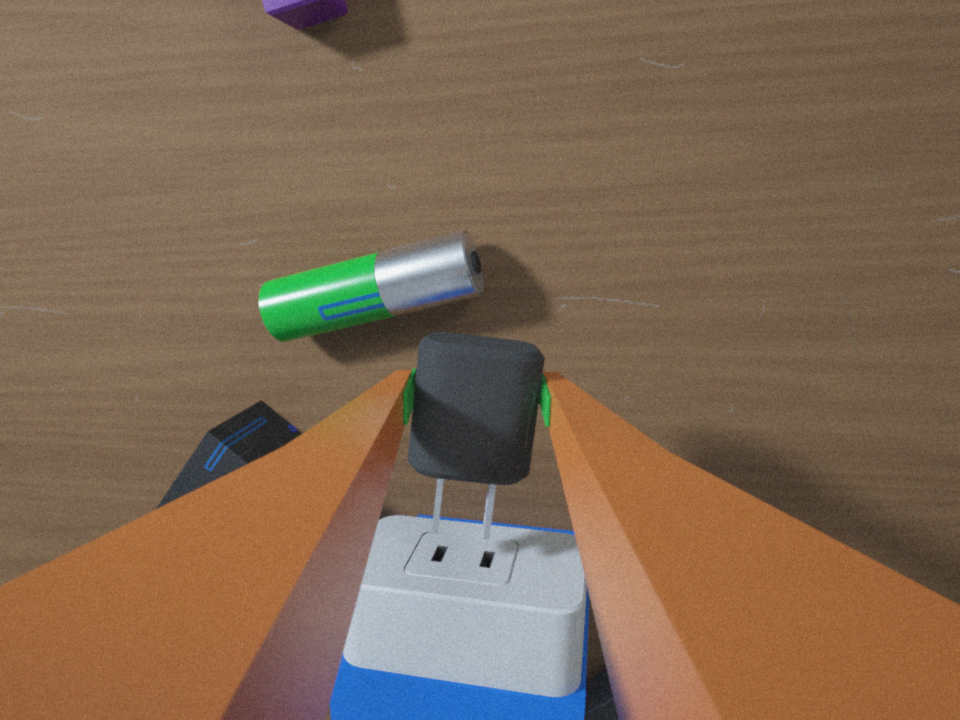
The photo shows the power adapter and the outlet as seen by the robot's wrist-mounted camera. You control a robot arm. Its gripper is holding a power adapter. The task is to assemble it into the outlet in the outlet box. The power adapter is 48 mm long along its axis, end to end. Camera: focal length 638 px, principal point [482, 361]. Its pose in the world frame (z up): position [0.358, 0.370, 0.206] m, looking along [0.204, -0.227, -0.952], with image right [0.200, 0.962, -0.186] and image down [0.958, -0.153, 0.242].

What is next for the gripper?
Swing the power adapter's back end 6 degrees left and 4 degrees to the near side, pivoting on its tip. Twist it 11 degrees clockwise, as seen from its back end. Move the power adapter 0.7 mm right and 4.4 mm to the far side. Then push it straight in.

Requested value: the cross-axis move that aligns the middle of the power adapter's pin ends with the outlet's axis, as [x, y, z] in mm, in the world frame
[0.0, -0.2, -4.5]

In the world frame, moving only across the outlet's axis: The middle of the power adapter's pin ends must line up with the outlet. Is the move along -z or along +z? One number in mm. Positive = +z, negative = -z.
-4.5

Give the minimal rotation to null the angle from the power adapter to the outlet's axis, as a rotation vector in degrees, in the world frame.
[1, 5, 5]
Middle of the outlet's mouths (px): [463, 556]
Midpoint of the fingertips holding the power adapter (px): [477, 383]
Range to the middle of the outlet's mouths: 17.4 cm
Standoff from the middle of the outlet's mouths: 9.7 mm
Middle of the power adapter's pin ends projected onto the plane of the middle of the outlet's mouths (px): [460, 565]
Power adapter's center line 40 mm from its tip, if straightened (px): [461, 377]
